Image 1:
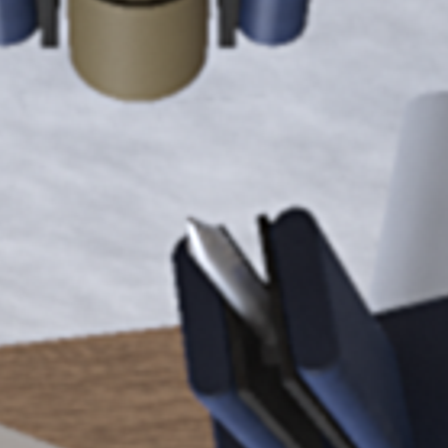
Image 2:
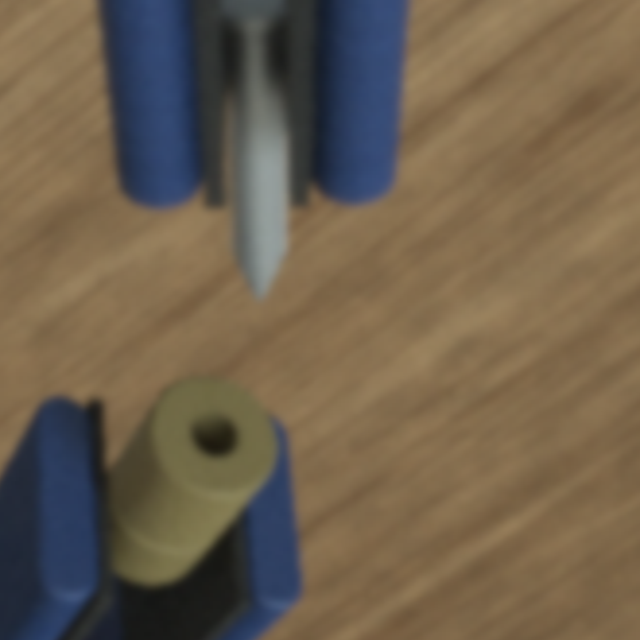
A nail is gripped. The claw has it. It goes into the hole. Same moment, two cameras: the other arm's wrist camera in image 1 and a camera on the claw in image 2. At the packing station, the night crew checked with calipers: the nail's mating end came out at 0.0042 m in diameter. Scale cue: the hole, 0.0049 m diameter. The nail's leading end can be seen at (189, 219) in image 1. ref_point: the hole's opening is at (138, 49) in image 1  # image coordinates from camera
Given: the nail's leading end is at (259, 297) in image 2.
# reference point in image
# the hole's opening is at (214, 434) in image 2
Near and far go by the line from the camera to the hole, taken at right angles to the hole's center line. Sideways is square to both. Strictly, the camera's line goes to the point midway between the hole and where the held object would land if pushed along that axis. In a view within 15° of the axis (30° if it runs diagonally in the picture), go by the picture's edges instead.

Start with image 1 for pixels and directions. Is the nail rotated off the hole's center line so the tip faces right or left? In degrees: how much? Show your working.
Tip at (189, 219)
30 mm back along its center line: (264, 317)
If it were straight, that would be at (182, 354)
The difference has a component of 81.2 px right
At about 8.1 px/mm, that's 81.2 / 8.1 = 10.0 mm
Its back end leans asin(10.0 / 30) = 19° that way, so its tip points left
So: 19° left
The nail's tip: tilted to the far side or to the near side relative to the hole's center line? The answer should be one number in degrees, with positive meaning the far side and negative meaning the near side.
-9
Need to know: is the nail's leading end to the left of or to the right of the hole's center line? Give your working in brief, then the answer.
Tip at (189, 219), hole at (138, 49)
Gap along the axis ≈ 27.1 mm
Pushed straight in, it lands at (197, 57)
Its miss has a component of 59.2 px right
Scale that way ≈ 10.83 px/mm
Offset = 59.2 / 10.83 = 5.5 mm
So: Right
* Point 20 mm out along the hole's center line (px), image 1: (138, 174)
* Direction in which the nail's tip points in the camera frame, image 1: [-0.34, -0.41, -0.85]
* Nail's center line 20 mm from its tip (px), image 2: (255, 130)
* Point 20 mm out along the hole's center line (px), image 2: (289, 335)
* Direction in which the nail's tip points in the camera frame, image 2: [0.02, 0.55, 0.84]
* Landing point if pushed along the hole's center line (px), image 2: (160, 438)
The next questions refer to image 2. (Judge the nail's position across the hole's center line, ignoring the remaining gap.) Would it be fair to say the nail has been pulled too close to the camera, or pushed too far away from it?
pulled
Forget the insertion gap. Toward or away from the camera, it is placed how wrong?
Too much toward the camera
